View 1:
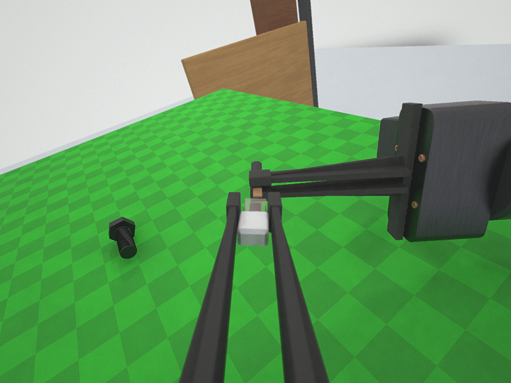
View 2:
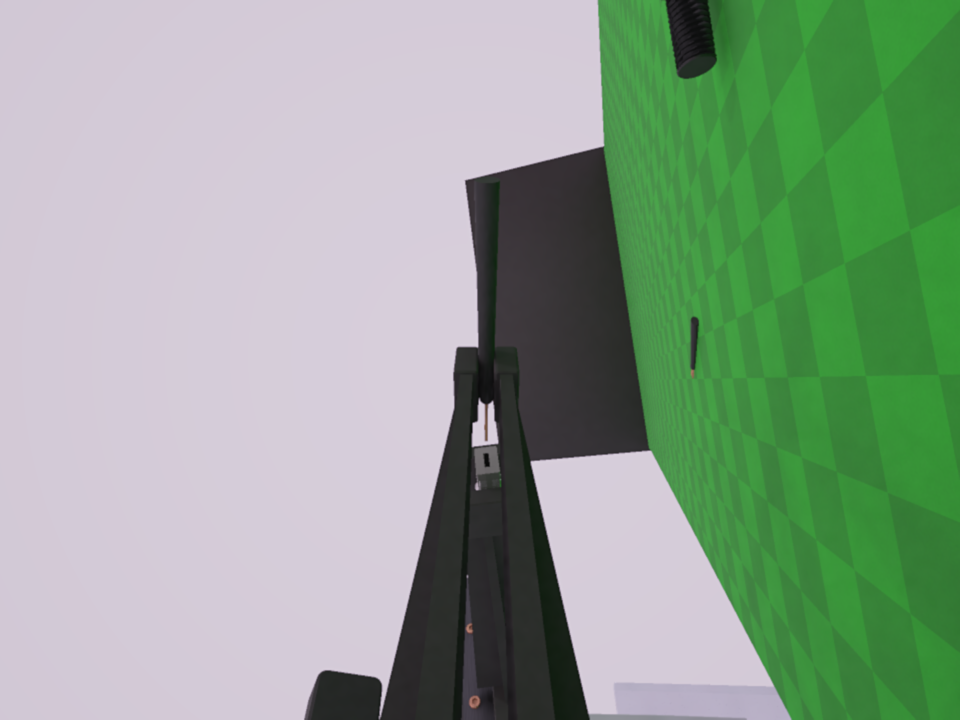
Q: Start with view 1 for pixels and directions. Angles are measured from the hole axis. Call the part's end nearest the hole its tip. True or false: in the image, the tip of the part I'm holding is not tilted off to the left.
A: True

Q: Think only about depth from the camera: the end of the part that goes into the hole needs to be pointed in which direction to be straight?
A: Away from the camera

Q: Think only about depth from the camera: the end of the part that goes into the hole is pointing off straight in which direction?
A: Toward the camera

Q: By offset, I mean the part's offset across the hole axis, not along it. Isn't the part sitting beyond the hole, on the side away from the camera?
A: Yes

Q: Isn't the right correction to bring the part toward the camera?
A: Yes

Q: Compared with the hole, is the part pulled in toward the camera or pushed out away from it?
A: Pushed out

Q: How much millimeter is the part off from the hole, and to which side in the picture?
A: 1.0 mm to the right
